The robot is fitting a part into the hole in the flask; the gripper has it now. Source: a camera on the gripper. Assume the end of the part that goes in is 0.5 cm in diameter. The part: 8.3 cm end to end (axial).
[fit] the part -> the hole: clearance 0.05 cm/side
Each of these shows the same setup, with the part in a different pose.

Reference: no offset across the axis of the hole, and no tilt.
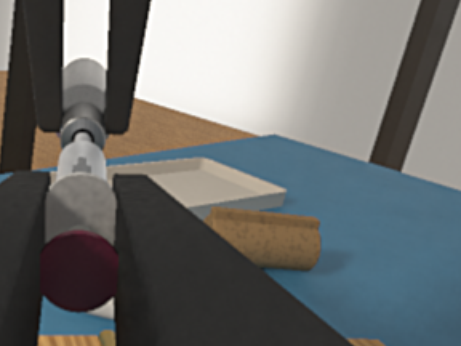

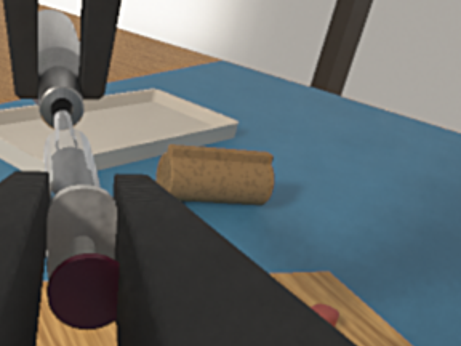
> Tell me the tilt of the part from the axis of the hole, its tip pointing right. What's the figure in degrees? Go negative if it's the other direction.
0.2
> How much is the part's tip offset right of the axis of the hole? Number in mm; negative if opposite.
0
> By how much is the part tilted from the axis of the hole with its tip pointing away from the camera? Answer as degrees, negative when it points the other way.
-0.1
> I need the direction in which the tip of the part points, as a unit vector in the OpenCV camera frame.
[-0.08, -0.51, 0.85]
